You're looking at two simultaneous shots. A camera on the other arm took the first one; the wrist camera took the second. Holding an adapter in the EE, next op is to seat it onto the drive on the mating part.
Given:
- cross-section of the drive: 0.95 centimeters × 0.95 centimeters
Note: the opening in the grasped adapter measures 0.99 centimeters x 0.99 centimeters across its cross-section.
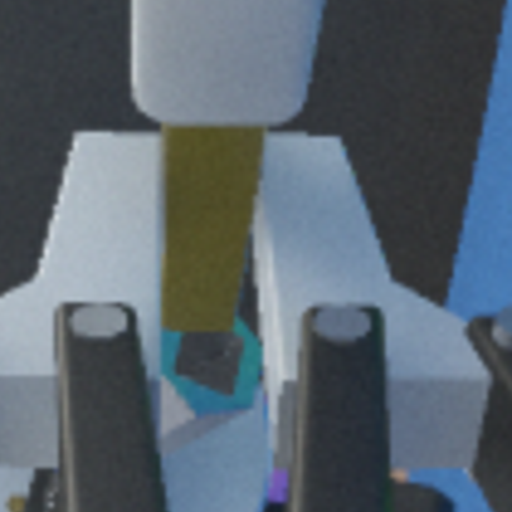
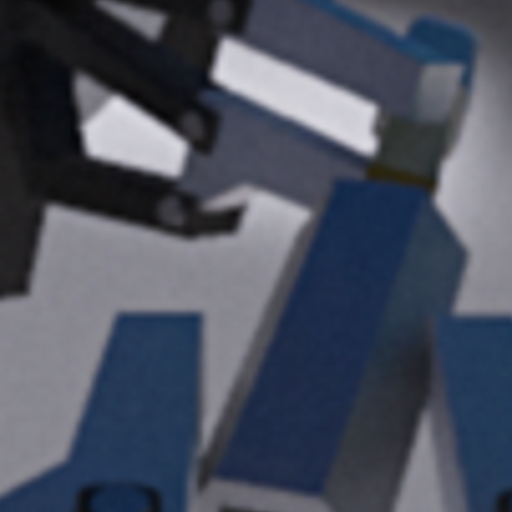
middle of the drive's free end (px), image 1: x=197, y=295
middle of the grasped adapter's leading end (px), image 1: x=209, y=355
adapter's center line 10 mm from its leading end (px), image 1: x=177, y=376
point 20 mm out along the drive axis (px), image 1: x=193, y=347
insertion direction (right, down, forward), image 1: [0.00, -0.49, -0.87]
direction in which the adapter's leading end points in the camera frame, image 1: [0.44, -0.46, -0.77]
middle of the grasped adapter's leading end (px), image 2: x=384, y=239
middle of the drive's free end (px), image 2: x=394, y=205
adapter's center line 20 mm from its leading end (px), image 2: x=338, y=367
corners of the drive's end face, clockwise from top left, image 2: x=368, y=160, x=441, y=182, x=419, y=250, x=348, y=228
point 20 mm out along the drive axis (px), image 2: x=381, y=251
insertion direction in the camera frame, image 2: [0.19, -0.34, 0.92]
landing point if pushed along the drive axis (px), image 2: x=399, y=187
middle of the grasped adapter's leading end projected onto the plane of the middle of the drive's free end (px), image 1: x=217, y=296

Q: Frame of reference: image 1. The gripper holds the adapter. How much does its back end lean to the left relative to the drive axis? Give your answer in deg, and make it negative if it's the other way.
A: 26

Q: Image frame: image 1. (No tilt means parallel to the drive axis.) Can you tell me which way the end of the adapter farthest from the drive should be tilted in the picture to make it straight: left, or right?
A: Right

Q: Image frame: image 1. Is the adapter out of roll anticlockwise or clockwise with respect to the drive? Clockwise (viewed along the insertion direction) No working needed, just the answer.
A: anticlockwise

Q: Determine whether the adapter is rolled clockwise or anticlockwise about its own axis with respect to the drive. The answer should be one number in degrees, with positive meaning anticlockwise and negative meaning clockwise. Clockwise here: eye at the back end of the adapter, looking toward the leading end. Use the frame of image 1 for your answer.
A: 14

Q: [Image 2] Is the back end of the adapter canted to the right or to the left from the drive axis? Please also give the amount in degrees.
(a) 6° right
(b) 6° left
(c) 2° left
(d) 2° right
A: c

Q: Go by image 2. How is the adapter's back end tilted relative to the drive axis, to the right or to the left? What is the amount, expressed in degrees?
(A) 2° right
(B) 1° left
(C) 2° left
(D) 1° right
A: C
